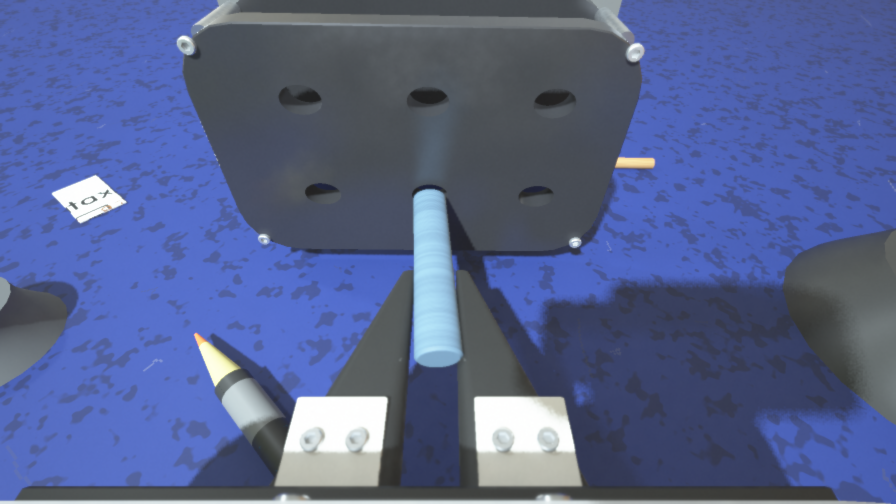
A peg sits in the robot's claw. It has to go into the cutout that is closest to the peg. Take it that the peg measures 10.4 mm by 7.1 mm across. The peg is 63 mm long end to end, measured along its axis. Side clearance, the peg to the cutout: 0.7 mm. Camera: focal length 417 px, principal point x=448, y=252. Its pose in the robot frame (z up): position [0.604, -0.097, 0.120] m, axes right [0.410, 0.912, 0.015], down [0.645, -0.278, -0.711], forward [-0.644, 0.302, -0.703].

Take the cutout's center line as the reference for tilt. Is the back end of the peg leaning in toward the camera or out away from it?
toward
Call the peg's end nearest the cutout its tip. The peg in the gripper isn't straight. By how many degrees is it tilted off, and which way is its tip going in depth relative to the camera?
5°, tip away from the camera
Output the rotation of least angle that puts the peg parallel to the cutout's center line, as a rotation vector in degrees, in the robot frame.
[2, 4, -4]
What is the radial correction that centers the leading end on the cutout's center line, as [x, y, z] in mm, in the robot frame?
[0.0, 0.0, -0.6]
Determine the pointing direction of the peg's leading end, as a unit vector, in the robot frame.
[-0.93, 0.35, -0.08]
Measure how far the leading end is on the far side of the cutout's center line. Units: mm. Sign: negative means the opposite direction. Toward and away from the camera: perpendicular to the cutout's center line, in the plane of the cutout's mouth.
-0.6
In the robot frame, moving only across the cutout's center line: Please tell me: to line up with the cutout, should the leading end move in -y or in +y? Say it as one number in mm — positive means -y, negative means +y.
0.0
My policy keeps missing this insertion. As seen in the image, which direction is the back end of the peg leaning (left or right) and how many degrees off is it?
Right, 3 degrees
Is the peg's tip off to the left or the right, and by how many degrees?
The left, 3°
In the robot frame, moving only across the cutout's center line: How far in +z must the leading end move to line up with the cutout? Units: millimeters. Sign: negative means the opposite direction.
-0.6
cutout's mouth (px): x=429, y=195
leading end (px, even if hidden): x=429, y=197
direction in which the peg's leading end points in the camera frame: [-0.06, -0.64, 0.77]
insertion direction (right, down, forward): [0.00, -0.70, 0.71]
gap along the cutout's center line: 2.2 mm
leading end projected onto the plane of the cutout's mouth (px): x=429, y=193
